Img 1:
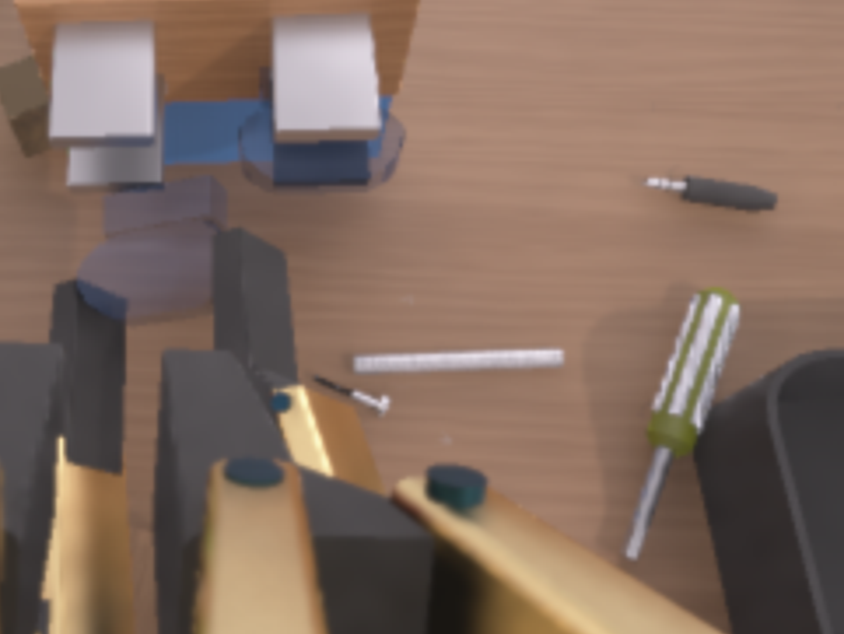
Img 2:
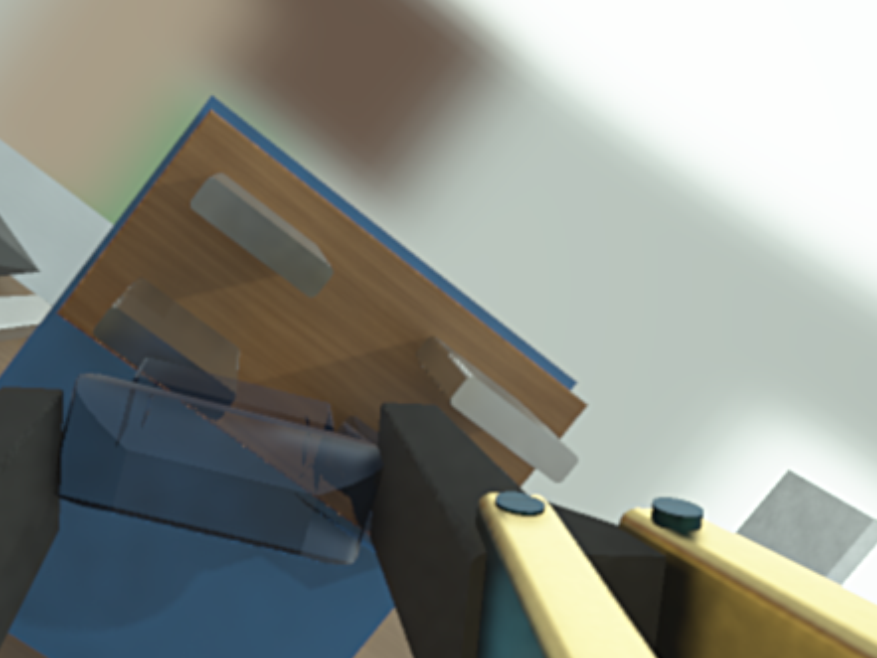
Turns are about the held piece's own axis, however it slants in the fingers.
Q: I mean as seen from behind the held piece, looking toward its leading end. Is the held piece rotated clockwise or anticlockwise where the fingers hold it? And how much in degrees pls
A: 11° clockwise
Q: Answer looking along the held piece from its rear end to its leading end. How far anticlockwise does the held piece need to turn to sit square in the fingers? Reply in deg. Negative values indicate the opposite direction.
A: 11
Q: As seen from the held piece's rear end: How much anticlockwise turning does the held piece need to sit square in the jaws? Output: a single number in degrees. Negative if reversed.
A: 11
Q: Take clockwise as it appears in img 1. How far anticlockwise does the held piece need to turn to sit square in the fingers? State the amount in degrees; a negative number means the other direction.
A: 11
